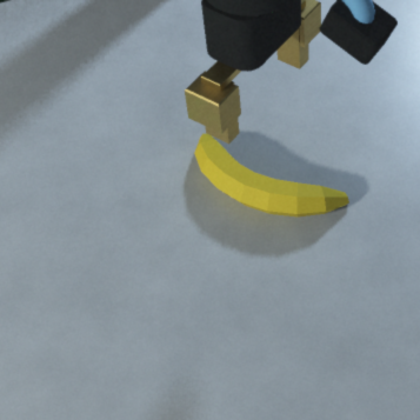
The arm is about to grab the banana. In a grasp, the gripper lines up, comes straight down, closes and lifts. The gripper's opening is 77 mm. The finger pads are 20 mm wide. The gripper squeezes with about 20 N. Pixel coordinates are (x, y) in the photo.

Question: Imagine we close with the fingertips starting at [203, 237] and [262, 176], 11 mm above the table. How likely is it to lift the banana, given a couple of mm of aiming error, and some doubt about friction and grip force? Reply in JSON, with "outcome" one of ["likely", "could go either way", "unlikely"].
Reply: {"outcome": "could go either way"}
